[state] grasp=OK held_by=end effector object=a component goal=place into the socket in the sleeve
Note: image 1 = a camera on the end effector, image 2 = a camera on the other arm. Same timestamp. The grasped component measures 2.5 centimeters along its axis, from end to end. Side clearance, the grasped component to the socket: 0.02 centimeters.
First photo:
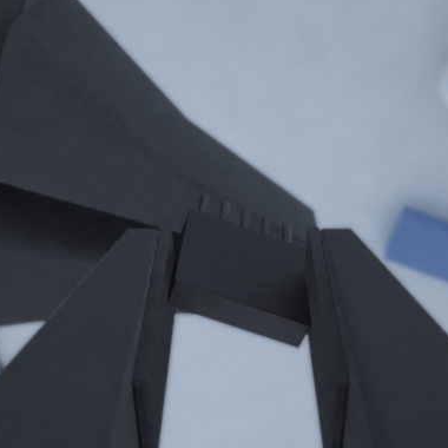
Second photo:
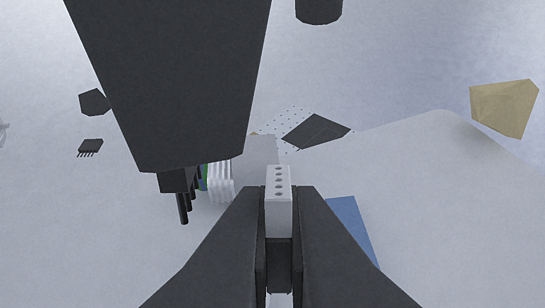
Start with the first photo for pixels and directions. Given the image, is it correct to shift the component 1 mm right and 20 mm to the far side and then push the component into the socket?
No. Tilt the component's rear end 9° right and 6° to the far side, pivoting on its tip. Then make that move, and guide it straight in.
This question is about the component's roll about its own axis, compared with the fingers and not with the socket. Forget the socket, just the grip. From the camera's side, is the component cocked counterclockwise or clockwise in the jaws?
clockwise
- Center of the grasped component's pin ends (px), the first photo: (246, 211)
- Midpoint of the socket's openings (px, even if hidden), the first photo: (272, 294)
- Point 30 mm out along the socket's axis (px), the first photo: (308, 441)
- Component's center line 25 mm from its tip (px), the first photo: (238, 314)
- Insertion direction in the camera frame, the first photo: [-0.11, -0.52, 0.85]
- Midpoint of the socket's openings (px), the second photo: (278, 179)
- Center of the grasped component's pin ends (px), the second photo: (192, 198)
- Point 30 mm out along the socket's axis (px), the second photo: (277, 39)
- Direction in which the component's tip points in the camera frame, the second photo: [0.02, 0.86, 0.50]
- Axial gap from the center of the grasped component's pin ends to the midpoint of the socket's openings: 2 mm
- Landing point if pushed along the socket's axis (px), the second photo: (193, 205)
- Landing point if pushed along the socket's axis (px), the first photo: (244, 206)
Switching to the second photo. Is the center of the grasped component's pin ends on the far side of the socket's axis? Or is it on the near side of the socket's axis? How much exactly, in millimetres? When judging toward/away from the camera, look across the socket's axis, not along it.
Near side, 10 mm
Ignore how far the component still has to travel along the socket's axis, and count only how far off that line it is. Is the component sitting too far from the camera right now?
No
